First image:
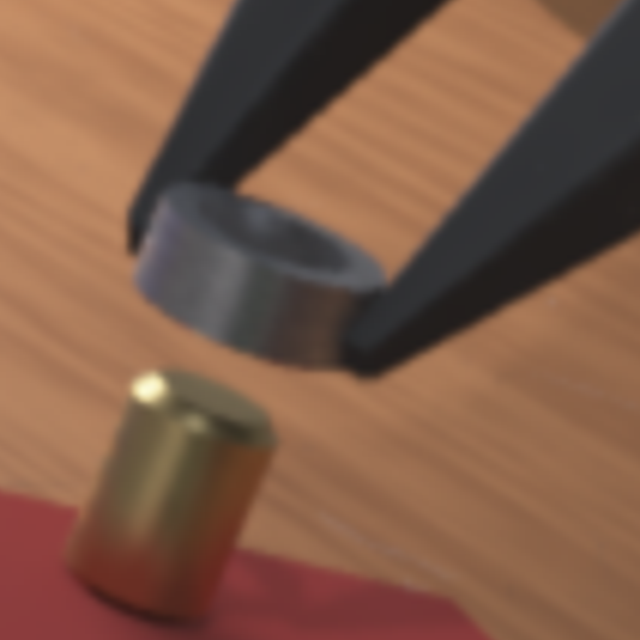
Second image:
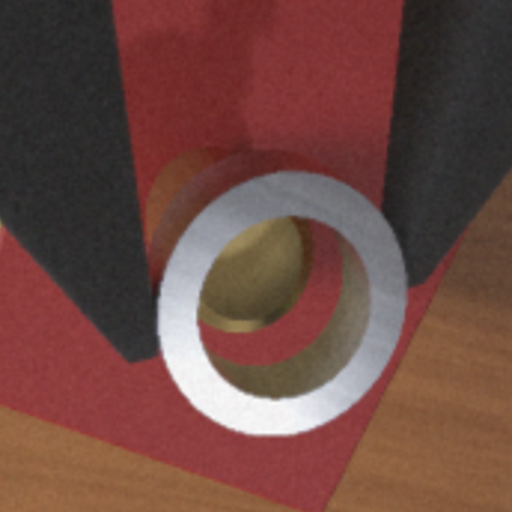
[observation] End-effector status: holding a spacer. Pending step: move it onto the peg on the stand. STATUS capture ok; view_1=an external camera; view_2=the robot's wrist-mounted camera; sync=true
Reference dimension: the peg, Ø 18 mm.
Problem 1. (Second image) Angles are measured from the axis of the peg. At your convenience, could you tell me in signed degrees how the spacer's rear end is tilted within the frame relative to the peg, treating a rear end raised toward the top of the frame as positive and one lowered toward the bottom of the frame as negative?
-3°

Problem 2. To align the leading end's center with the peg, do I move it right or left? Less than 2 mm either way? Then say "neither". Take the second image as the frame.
neither

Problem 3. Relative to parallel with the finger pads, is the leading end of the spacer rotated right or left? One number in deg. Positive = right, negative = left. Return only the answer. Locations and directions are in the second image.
0

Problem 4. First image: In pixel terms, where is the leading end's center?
(243, 319)

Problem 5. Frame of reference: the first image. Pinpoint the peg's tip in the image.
(213, 396)

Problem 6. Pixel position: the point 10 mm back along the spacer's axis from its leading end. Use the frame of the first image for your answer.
(274, 238)

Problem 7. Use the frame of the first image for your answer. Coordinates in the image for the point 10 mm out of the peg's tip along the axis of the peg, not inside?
(246, 316)

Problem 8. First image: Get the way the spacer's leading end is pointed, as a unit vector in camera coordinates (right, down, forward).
[-0.36, 0.92, 0.15]

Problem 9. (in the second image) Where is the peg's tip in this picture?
(246, 261)

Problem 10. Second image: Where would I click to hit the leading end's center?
(262, 282)

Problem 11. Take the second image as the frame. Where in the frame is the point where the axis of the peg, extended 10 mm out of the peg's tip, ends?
(266, 283)

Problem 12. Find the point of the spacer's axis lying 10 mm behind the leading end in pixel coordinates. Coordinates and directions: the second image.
(284, 312)

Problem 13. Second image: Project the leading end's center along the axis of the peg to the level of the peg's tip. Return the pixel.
(243, 261)

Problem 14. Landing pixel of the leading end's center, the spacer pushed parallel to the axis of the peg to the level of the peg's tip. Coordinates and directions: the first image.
(211, 395)
